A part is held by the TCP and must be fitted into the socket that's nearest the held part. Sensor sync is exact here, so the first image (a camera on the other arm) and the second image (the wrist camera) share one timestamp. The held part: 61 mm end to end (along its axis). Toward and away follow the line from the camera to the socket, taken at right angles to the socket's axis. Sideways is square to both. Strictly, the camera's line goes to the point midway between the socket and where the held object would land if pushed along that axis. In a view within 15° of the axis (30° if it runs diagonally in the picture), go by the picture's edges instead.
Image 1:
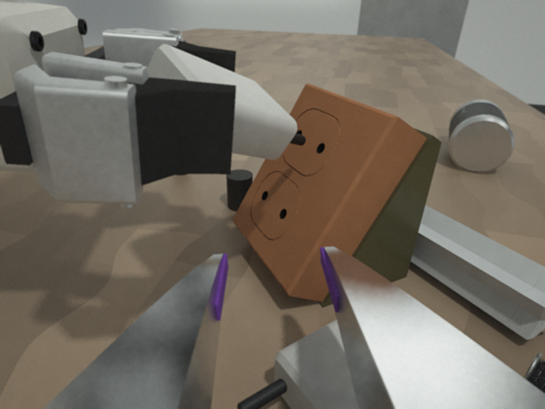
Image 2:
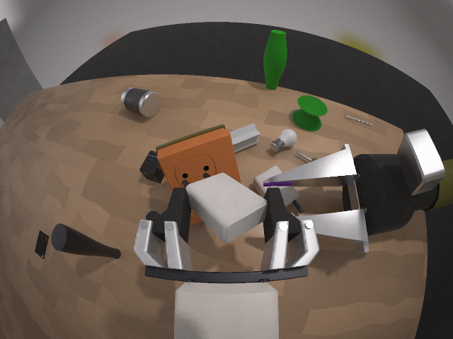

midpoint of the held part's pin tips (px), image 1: (288, 127)
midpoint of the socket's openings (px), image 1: (309, 141)
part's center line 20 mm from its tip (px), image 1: (258, 118)
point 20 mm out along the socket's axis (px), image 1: (275, 122)
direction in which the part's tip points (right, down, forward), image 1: [0.61, 0.00, 0.79]
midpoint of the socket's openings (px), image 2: (195, 172)
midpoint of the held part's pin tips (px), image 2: (194, 178)
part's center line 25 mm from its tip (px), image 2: (212, 193)
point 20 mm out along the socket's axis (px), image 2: (199, 183)
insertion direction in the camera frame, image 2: [-0.30, -0.42, 0.86]
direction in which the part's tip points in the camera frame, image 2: [-0.61, -0.38, 0.69]
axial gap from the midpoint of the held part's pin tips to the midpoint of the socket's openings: 11 mm
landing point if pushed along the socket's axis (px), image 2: (192, 172)
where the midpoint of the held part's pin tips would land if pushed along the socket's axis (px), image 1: (307, 137)
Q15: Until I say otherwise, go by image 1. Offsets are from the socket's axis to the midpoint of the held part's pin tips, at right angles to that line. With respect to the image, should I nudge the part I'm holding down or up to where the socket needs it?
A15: down
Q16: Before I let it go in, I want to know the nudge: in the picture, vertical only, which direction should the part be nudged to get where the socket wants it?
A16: Down
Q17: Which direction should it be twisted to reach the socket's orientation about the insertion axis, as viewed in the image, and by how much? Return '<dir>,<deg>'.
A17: counterclockwise,14
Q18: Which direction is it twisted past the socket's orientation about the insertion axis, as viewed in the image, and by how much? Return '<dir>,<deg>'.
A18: clockwise,14
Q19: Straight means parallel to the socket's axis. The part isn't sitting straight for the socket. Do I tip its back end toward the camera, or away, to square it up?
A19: Away
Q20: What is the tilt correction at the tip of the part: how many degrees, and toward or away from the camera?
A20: 20° toward the camera
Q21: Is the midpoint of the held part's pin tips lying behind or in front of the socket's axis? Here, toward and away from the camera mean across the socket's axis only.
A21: behind
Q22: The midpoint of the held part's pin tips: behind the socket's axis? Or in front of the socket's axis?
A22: behind
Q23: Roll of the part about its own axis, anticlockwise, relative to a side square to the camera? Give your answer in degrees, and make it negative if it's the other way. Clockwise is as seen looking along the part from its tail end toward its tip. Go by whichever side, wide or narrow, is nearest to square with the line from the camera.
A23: -23
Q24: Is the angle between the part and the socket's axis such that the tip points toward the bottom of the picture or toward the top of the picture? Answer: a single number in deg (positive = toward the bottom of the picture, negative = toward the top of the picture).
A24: -7
